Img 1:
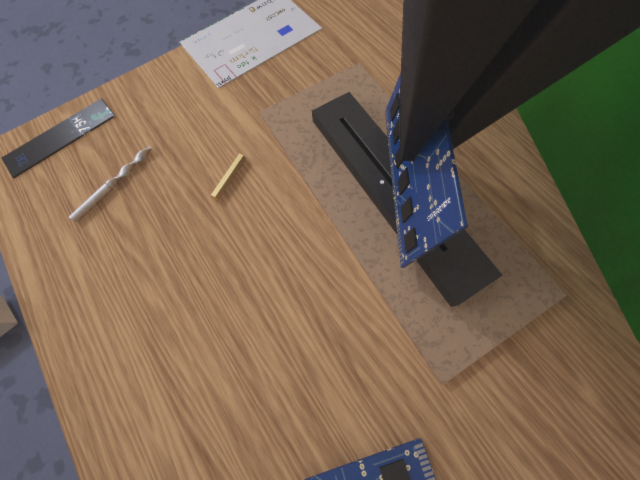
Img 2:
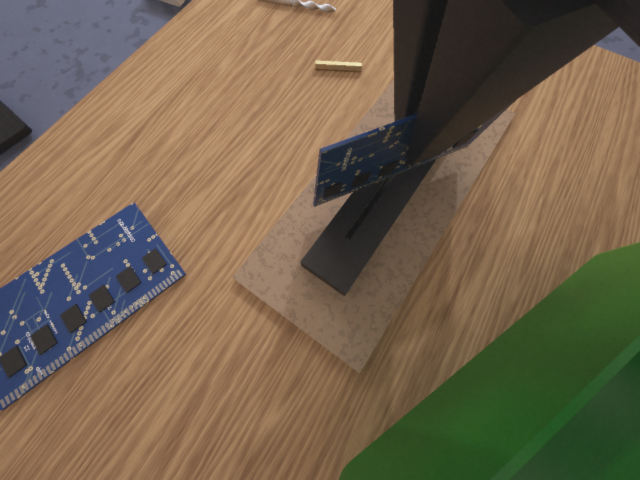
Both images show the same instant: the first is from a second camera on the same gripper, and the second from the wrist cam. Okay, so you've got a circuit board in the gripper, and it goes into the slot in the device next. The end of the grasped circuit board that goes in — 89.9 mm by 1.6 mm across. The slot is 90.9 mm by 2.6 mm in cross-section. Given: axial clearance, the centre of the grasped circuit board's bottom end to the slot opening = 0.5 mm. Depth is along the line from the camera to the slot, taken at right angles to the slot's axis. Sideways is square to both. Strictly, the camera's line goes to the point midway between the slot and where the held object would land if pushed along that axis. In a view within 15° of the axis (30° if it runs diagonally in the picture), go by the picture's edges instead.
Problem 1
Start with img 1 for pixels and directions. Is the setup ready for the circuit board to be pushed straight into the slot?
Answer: No. Tilt the circuit board's tail end 6° left and 3° to the near side, pivoting on its lower end. Twist it 31° counterclockwise, as seen from its tail end. Shift the circuit board 2.8 mm left and 1.6 mm to the far side. Then slide it straight in.
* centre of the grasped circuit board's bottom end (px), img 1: [393, 182]
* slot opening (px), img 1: [389, 178]
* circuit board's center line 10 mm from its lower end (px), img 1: [400, 171]
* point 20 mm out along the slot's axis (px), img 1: [398, 154]
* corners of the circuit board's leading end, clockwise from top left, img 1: [385, 115], [387, 115], [403, 263], [400, 263]
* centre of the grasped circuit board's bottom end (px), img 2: [393, 174]
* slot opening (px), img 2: [395, 170]
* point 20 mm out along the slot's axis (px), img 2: [407, 146]
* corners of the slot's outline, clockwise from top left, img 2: [433, 114], [437, 116], [351, 237], [346, 234]
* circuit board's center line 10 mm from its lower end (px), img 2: [399, 165]
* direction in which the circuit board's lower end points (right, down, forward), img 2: [-0.07, 0.22, 0.97]
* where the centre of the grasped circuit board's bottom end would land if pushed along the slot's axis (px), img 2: [393, 175]
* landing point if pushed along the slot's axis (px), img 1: [393, 182]
